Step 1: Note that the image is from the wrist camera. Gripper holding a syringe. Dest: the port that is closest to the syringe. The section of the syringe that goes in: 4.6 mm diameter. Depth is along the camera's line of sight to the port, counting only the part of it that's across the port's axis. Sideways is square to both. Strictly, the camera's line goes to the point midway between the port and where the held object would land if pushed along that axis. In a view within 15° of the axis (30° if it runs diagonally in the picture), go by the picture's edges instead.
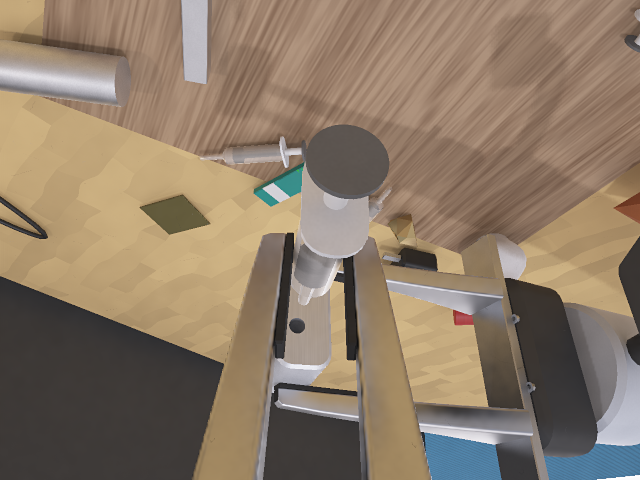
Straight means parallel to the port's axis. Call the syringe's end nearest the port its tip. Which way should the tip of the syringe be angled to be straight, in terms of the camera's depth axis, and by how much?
Toward the camera, 8°

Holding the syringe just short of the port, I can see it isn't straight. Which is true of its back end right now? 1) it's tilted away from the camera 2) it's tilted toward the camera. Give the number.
2

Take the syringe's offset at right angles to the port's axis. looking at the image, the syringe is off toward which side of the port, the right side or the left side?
the left side

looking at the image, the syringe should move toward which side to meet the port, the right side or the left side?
the right side

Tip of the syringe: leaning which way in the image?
Right

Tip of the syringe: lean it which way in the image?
Left

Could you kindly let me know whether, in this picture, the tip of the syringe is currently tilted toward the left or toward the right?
The tip is tilted toward the right.
